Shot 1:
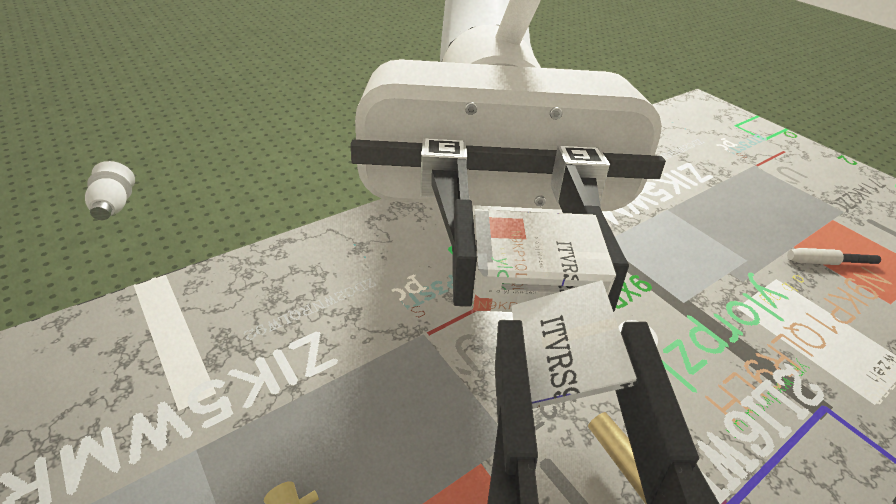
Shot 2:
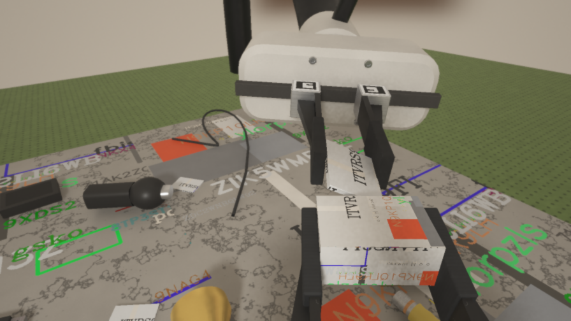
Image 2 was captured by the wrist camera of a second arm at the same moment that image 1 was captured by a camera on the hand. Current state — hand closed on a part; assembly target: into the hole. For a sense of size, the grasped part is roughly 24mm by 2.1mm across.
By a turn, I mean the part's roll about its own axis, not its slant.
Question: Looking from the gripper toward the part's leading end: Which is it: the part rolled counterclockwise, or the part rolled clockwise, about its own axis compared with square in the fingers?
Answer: counterclockwise
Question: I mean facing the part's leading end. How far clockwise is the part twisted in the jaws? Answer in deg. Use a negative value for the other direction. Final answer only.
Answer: 22
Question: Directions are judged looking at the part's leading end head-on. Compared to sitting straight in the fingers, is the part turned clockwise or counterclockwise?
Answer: clockwise
